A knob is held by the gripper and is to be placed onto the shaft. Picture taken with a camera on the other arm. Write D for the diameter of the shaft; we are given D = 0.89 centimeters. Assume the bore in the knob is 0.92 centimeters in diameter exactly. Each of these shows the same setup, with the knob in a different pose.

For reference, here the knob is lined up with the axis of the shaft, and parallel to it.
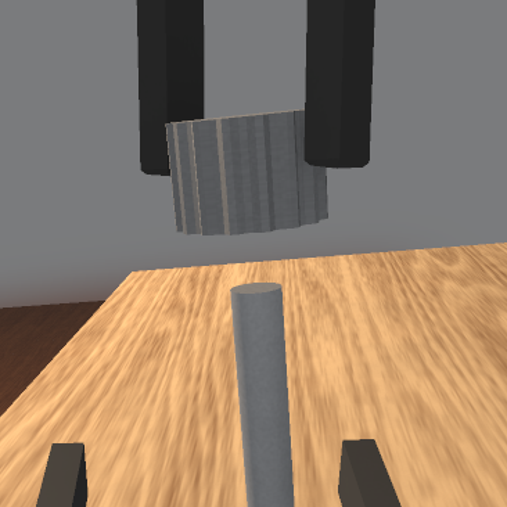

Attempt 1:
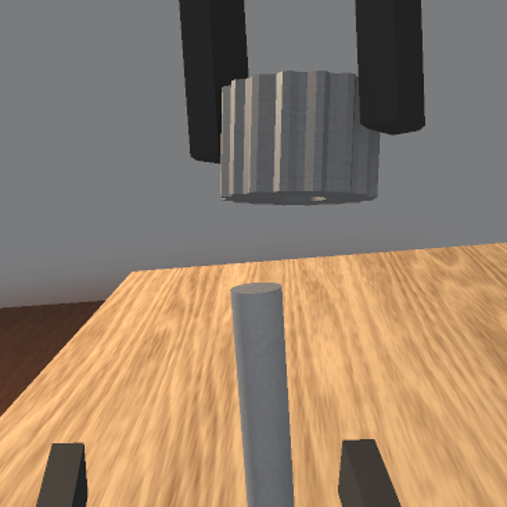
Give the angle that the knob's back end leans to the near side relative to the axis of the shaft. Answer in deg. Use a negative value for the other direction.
-11

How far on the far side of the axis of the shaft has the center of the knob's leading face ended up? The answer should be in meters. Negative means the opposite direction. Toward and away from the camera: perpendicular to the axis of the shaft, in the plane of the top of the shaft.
-0.0012

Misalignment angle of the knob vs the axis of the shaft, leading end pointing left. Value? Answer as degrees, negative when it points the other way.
5

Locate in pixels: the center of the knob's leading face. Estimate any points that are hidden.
[297, 198]

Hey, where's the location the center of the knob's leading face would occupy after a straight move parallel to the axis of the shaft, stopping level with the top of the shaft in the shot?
[301, 285]

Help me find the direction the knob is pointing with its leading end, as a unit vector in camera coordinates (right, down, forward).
[-0.01, 0.99, 0.16]

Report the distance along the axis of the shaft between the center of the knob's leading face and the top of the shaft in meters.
0.0144 m

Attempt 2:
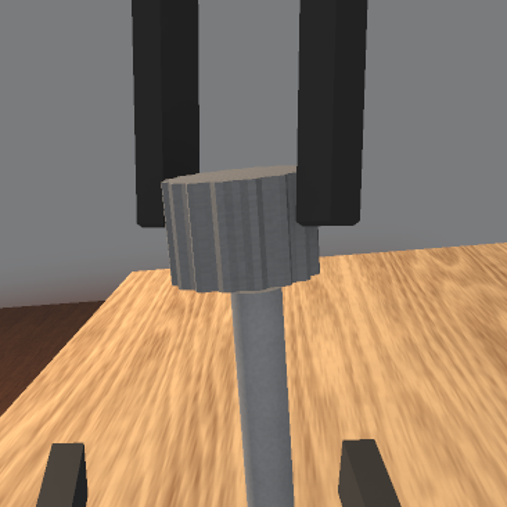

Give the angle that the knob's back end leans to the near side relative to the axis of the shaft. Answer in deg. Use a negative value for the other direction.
0

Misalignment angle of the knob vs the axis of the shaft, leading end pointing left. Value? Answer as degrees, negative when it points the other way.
0

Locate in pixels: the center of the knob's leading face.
[245, 276]

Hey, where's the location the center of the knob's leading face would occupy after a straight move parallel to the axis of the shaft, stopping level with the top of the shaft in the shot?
[246, 288]

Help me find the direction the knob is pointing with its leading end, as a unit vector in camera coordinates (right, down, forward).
[0.10, 0.93, 0.34]

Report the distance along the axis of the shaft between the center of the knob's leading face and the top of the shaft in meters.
0.0021 m

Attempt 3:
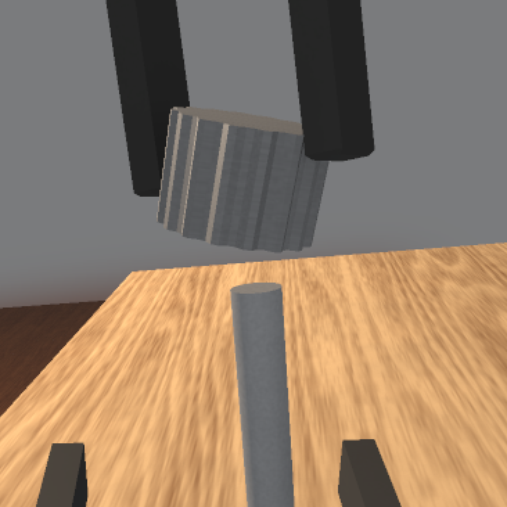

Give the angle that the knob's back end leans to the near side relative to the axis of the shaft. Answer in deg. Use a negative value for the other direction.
4

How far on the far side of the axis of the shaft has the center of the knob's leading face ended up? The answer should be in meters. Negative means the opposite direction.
-0.0054

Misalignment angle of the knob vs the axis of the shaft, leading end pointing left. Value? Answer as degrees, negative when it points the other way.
14

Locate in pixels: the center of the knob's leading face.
[234, 230]

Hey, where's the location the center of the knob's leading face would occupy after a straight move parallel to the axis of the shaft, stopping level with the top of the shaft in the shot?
[239, 295]

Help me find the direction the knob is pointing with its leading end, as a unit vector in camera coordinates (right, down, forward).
[-0.14, 0.90, 0.42]

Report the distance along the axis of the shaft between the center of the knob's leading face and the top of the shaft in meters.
0.0108 m

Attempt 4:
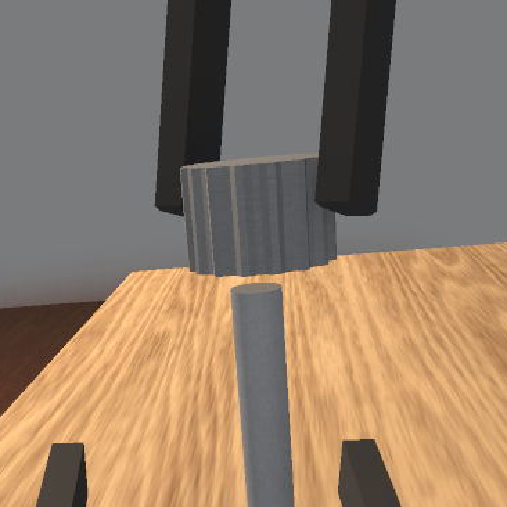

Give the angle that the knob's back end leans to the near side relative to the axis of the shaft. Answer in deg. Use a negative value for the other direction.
-1

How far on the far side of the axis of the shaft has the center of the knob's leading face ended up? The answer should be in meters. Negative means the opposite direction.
0.0020

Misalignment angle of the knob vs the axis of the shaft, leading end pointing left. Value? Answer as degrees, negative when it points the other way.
0

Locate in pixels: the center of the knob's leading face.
[262, 262]

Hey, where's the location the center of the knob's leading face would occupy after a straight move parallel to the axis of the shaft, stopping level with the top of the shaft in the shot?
[263, 284]

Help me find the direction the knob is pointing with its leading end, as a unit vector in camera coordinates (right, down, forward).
[0.09, 0.94, 0.33]

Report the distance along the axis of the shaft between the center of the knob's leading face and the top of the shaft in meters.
0.0038 m
